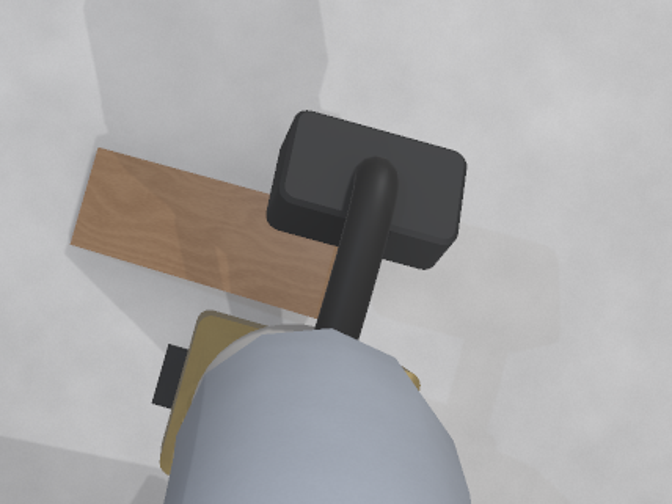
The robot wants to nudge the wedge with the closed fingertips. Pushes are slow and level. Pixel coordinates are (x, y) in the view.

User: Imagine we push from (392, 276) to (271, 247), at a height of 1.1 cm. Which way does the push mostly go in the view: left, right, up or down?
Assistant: left

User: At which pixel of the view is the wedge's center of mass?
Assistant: (239, 240)

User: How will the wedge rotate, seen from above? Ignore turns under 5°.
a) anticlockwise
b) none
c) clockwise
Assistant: b
